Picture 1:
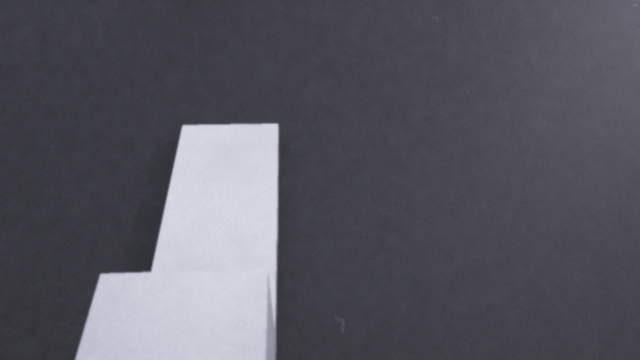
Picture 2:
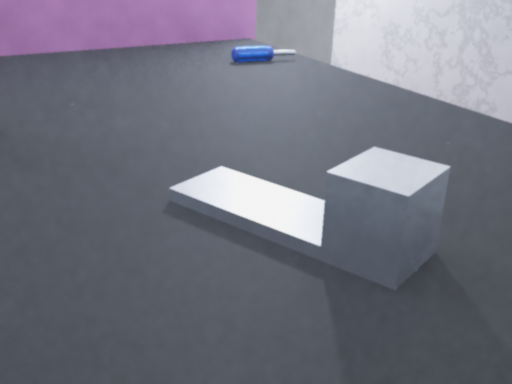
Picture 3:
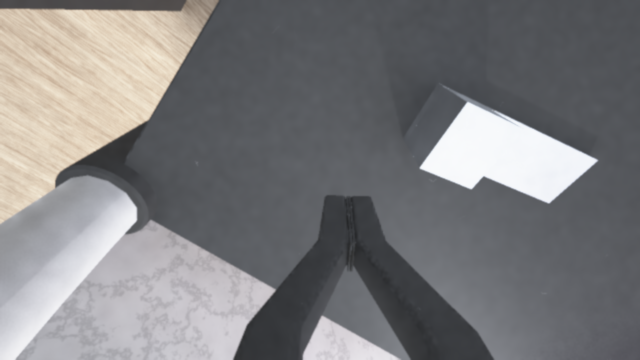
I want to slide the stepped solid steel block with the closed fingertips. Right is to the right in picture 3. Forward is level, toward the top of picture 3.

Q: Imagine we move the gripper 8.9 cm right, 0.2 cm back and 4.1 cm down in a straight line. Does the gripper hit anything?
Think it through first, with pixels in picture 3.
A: Path of the gripper's tip: (347, 209) to (495, 171)
Height above the table: 12.9 cm to 8.8 cm
Nothing is in the way.
Answer: No
